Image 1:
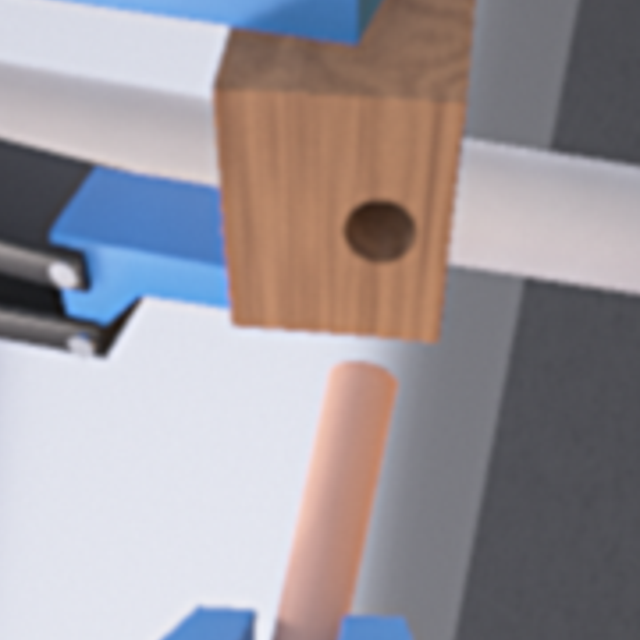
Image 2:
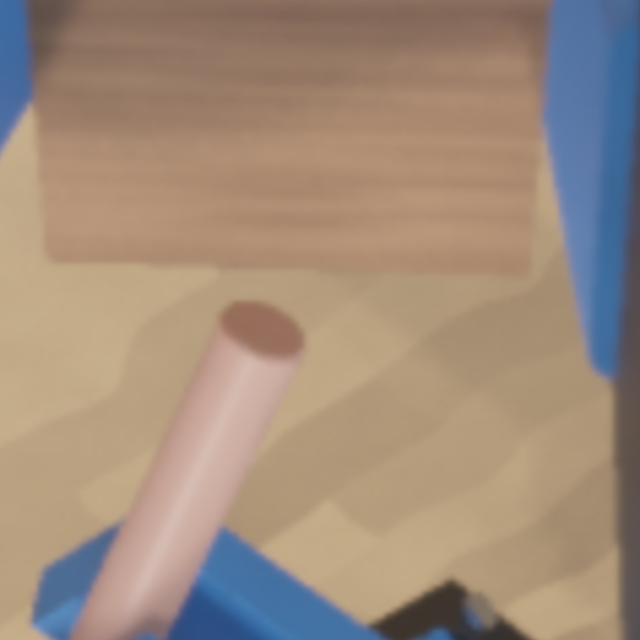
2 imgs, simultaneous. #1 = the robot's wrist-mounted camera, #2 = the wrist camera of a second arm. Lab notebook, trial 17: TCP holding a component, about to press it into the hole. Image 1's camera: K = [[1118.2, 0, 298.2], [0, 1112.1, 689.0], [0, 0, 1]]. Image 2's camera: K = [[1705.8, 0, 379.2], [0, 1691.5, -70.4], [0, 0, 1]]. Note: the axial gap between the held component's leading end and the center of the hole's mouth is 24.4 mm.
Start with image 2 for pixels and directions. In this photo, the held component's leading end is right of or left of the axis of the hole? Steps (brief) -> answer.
Tip at (265, 328), hole at (300, 113)
Gap along the axis ≈ 24.4 mm
Pushed straight in, it lands at (264, 110)
Its miss has a component of 36.0 px left
Scale that way ≈ 11.56 px/mm
Offset = 36.0 / 11.56 = 3.1 mm
Final answer: left

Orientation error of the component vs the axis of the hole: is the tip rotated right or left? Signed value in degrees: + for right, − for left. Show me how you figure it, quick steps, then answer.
Tip at (265, 328)
30 mm back along its center line: (154, 560)
If it were straight, that would be at (266, 558)
The difference has a component of 111.0 px left
At about 10.01 px/mm, that's 111.0 / 10.01 = 11.1 mm
Its tail end leans asin(11.1 / 30) = 22° that way, so its tip points right
Final answer: 22

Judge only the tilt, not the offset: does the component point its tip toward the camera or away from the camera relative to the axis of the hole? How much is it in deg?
away, 4 deg
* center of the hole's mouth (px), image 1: (380, 232)
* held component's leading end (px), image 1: (363, 375)
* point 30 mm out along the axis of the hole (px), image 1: (357, 388)
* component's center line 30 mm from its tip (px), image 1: (315, 603)
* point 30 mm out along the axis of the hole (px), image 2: (298, 377)
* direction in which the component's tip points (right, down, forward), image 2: [0.39, -0.85, -0.34]
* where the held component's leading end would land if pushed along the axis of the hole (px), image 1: (381, 252)

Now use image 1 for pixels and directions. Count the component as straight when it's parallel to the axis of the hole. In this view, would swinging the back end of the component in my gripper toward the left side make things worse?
Yes

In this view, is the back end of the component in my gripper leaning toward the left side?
Yes

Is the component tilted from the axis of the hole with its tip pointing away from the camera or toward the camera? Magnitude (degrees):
toward, 22 deg

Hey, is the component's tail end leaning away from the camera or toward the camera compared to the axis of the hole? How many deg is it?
away, 22 deg
